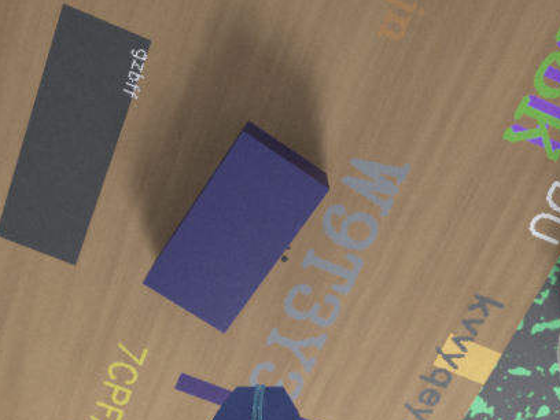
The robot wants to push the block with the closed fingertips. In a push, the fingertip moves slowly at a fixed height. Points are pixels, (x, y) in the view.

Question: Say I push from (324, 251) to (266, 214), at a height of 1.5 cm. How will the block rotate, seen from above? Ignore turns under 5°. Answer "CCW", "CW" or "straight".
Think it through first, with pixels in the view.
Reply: In the view, it goes mostly left.
The center of mass is at (236, 227).
The push's line passes above the center of mass.
Pushing left, above the center of mass, turns it counterclockwise.
Answer: CCW
